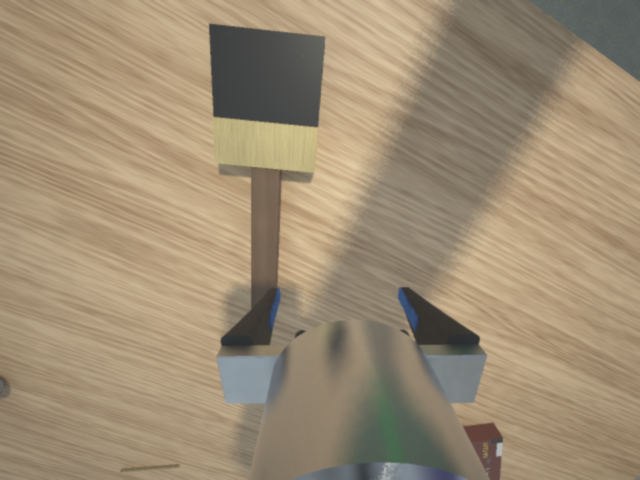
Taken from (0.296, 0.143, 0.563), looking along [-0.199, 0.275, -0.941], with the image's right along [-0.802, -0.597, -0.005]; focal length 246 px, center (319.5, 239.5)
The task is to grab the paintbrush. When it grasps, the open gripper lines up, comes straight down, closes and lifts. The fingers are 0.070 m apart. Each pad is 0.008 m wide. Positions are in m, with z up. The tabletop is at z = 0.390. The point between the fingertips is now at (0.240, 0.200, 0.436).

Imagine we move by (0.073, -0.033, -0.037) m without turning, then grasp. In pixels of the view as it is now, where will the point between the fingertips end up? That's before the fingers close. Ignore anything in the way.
(276, 166)

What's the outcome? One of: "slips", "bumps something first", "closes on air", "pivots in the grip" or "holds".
bumps something first
